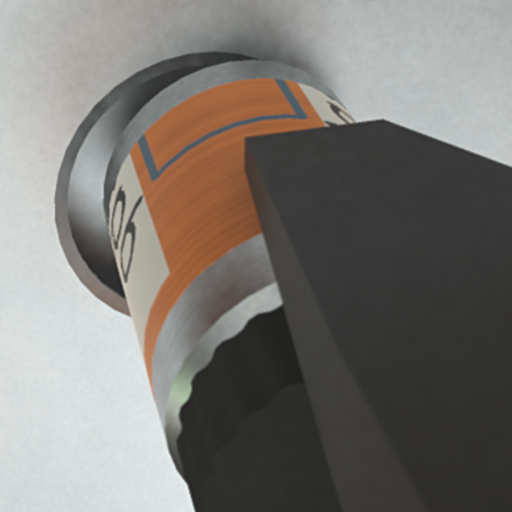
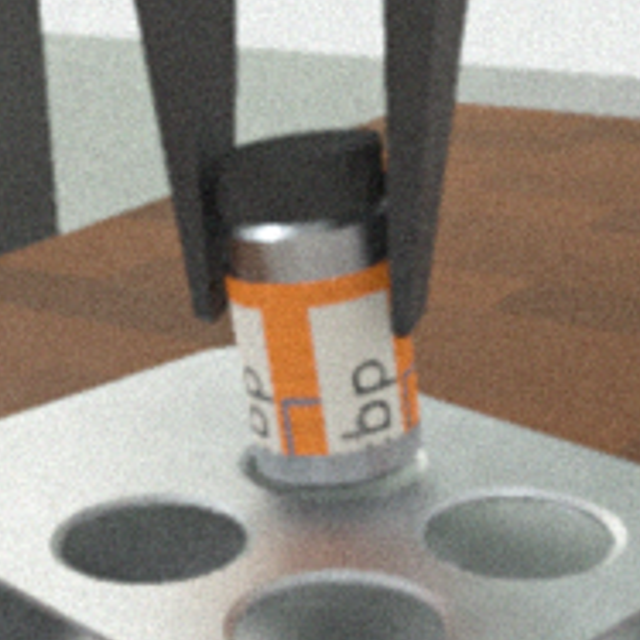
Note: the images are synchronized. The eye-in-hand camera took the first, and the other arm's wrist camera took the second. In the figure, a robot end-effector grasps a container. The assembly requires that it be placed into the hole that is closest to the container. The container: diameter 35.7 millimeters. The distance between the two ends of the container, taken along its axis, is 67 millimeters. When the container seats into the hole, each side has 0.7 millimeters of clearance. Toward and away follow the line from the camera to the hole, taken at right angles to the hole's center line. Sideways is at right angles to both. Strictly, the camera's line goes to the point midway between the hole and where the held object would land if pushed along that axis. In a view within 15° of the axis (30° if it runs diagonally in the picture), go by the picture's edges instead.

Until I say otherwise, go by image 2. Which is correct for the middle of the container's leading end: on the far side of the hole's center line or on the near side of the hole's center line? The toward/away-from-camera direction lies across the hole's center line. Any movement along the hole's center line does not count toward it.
Near side

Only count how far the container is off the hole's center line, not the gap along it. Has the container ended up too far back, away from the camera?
No

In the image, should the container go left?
Yes

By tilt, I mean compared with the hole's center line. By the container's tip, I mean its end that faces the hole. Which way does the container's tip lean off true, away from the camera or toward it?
Toward

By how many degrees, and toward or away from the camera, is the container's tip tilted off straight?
2 degrees, toward the camera.
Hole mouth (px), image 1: (195, 198)
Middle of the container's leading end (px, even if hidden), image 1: (226, 178)
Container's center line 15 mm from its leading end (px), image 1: (250, 230)
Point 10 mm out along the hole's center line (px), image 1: (209, 223)
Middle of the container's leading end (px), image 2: (340, 460)
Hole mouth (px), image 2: (332, 460)
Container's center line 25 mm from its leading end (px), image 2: (325, 349)
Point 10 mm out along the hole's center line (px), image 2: (331, 418)
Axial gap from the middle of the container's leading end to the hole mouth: 2.2 mm
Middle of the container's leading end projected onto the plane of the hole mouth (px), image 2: (341, 469)
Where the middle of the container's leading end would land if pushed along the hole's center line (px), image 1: (223, 173)

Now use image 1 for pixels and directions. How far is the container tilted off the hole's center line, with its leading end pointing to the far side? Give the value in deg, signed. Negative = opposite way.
-7
